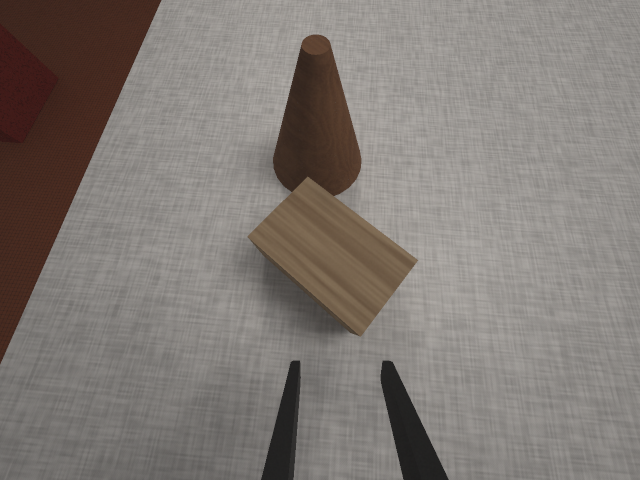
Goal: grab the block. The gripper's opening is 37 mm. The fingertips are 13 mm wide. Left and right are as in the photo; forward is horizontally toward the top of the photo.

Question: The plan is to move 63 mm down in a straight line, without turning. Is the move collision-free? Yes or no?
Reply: No
